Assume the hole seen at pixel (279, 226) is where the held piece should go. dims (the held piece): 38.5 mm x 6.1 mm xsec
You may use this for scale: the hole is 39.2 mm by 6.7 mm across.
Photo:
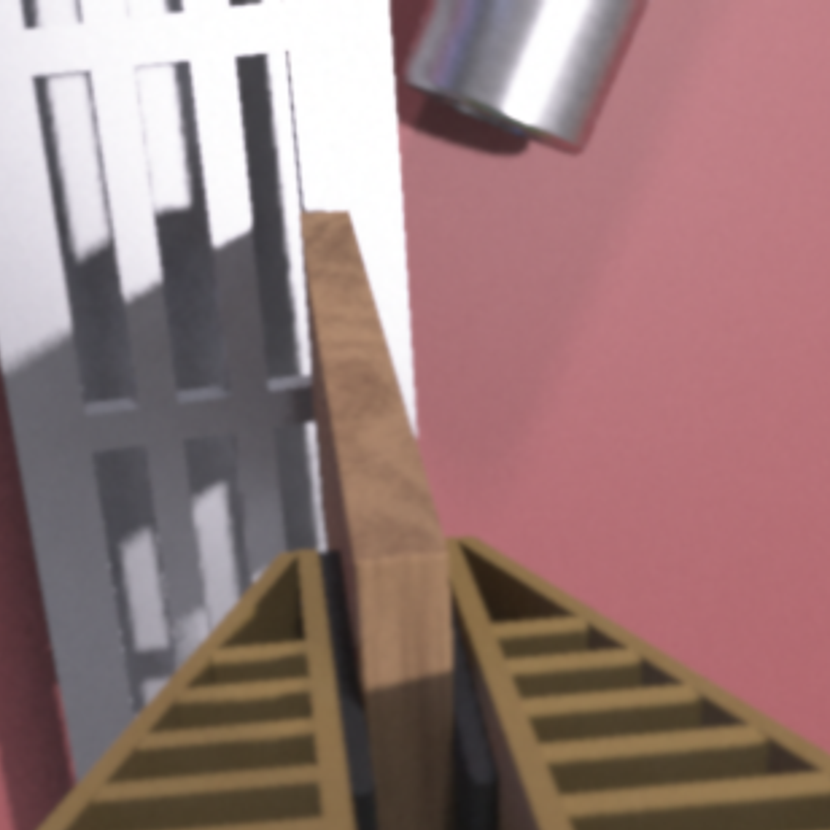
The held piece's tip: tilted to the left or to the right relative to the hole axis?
Right
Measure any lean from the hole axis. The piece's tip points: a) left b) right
b
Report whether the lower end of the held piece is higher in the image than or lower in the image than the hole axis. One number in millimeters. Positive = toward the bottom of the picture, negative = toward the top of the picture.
16.6
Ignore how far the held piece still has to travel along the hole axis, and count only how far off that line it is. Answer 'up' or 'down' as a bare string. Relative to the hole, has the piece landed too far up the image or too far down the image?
down
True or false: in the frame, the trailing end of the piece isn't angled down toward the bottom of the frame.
False
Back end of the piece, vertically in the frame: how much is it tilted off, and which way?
8°, down
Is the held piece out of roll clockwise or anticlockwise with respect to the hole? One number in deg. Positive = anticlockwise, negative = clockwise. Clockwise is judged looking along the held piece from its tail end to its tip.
0
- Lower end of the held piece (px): (334, 367)
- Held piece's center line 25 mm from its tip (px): (349, 447)
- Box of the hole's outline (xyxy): [232, 48, 321, 390]
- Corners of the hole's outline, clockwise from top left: (232, 54), (290, 48), (321, 384), (269, 390)
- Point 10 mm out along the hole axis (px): (291, 237)
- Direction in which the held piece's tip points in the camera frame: [-0.06, -0.51, 0.86]
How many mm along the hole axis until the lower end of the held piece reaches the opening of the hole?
Can't tell exactly when looking along the axis: probably 0 to 16 mm. A side view would settle it.
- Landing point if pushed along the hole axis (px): (330, 362)
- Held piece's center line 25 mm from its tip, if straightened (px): (375, 416)
